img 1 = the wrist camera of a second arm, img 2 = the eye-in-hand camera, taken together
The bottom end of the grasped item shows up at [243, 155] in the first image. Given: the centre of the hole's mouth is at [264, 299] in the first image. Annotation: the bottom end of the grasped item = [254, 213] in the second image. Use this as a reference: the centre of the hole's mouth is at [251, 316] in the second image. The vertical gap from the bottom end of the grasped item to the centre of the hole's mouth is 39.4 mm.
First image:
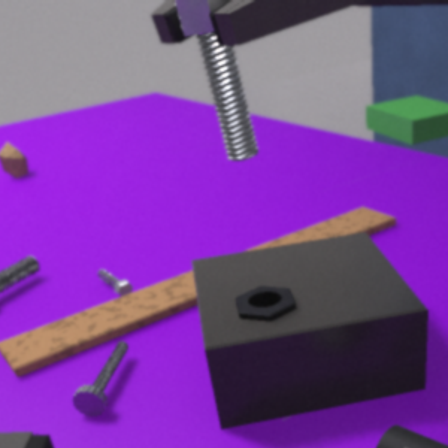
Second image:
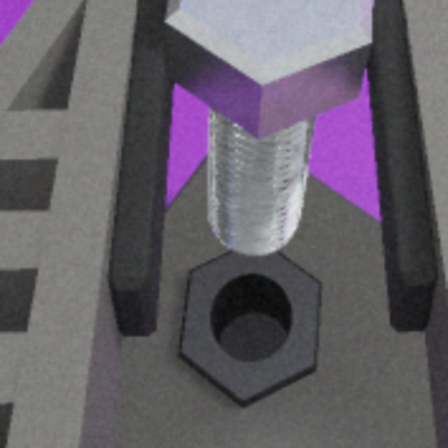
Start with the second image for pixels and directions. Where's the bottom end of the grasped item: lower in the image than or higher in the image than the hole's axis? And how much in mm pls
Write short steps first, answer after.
Leading end at [254, 213], hole at [251, 316]
Gap along the axis ≈ 39.4 mm
Pushed straight in, it lands at [259, 317]
Its miss has a component of 1.0 px toward the bottom of the picture
Scale that way ≈ 9.23 px/mm
Offset = 1.0 / 9.23 = 0.1 mm
So: Lower, 0.1 mm

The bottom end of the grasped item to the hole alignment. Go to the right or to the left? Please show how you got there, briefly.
Leading end at [254, 213], hole at [251, 316]
Gap along the axis ≈ 39.4 mm
Pushed straight in, it lands at [259, 317]
Its miss has a component of 8.7 px to the right
Scale that way ≈ 8.61 px/mm
Offset = 8.7 / 8.61 = 1.0 mm
So: Left

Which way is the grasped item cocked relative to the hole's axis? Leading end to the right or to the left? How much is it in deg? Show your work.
Leading end at [254, 213]
30 mm back along its center line: [269, 26]
If it were straight, that would be at [246, 69]
The difference has a component of 22.9 px to the right
At about 15.4 px/mm, that's 22.9 / 15.4 = 1.5 mm
Its rear end leans asin(1.5 / 30) = 3° that way, so its leading end points to the left
So: Left, 3°

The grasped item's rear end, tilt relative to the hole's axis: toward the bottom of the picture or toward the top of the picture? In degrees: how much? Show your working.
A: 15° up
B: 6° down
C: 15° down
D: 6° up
Leading end at [254, 213]
30 mm back along its center line: [269, 26]
If it were straight, that would be at [246, 69]
The difference has a component of 44.1 px toward the top of the picture
At about 14.21 px/mm, that's 44.1 / 14.21 = 3.1 mm
Its rear end leans asin(3.1 / 30) = 6° that way, so its leading end points toward the bottom of the picture
So: D

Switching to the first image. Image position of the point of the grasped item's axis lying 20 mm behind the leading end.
[221, 68]

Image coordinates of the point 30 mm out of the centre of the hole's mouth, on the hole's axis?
[251, 194]

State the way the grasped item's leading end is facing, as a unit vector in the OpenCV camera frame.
[0.19, 0.79, 0.59]

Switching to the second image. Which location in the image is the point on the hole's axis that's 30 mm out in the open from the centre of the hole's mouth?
[245, 243]

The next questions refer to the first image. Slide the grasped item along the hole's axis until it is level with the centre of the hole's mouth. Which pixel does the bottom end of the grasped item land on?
[262, 298]

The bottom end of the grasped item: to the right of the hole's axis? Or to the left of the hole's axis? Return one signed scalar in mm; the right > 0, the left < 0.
-0.6
